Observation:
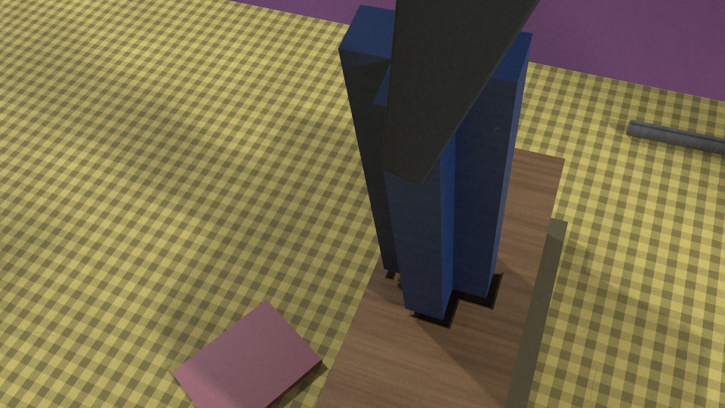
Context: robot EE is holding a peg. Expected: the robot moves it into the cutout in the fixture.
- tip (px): [439, 266]
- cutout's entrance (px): [443, 275]
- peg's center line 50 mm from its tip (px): [437, 198]
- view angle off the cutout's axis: 31°
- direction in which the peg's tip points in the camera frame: [0.12, 0.51, 0.85]
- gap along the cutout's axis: 6 mm
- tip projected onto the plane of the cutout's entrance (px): [439, 275]
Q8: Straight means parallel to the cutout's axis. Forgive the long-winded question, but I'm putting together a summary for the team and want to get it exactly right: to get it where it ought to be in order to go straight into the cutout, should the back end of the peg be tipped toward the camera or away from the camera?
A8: Away
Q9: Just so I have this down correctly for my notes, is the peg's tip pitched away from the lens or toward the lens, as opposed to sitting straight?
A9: Away
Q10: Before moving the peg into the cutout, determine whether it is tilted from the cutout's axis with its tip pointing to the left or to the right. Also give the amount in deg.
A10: right, 2°
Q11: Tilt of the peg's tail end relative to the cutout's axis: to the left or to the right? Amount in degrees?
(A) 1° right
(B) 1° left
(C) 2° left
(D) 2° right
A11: C
